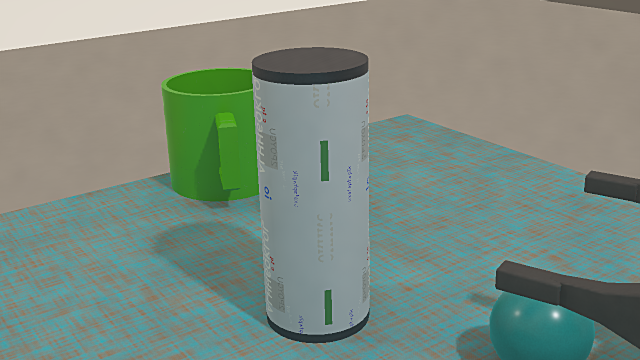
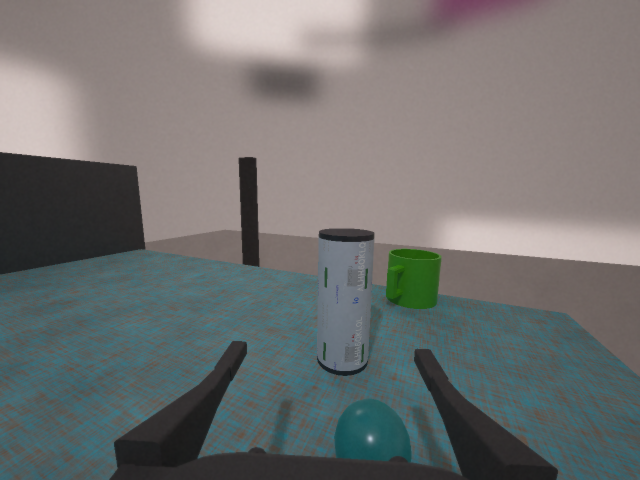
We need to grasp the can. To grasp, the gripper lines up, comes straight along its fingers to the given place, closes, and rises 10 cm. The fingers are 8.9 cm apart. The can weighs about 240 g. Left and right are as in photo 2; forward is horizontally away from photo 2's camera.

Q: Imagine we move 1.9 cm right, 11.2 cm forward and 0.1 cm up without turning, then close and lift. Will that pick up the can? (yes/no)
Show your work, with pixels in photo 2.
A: Open fingertips: (299, 279) and (391, 282)
Their height above the table: 8.7 cm
Way in: clear.
The fingers overlap it by 2.0 cm from their tips.
Width at the pads: 5.0 cm
Once gripped, the pads press on it about 15° from head-on.
Weight: about 240 g
Center of mass: (344, 297)
The pads can hold that.
Answer: yes

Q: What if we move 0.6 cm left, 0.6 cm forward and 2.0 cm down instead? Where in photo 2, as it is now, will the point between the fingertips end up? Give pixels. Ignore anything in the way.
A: (318, 375)

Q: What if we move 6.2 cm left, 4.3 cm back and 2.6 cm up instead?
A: (158, 356)

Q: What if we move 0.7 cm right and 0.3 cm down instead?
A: (341, 357)
